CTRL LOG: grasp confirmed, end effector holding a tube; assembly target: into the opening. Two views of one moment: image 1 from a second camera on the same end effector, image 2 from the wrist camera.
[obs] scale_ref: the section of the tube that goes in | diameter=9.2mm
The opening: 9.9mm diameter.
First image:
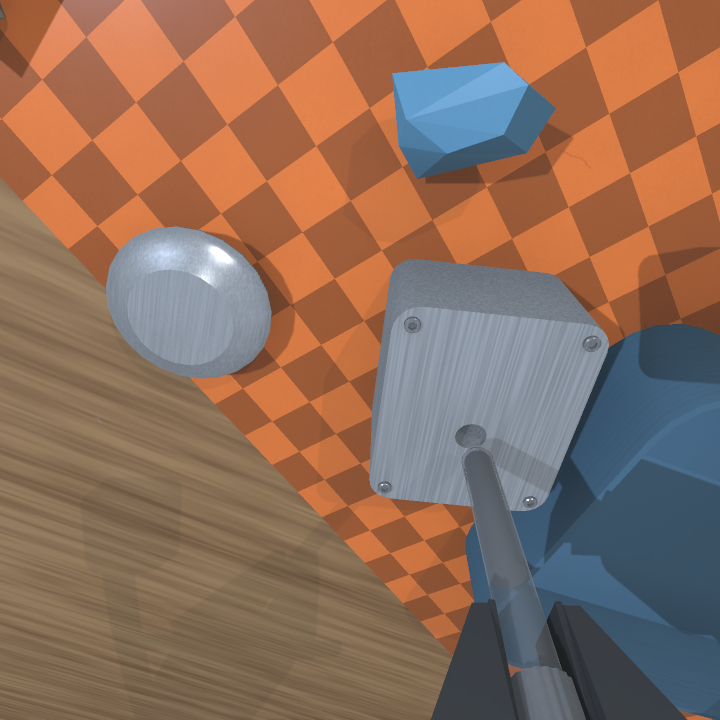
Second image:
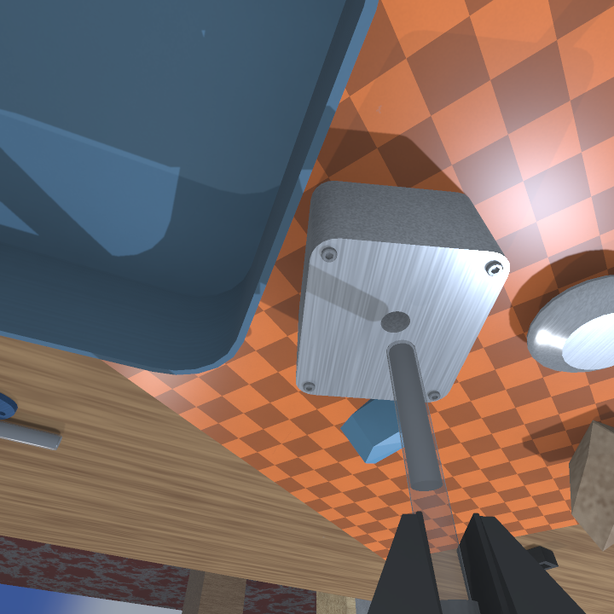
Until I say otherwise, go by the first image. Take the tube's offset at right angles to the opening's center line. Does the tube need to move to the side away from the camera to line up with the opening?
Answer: Yes
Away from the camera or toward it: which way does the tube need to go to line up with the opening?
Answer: away
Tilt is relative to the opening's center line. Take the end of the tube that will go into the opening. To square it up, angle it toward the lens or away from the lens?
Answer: Toward the lens
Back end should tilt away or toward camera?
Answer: away
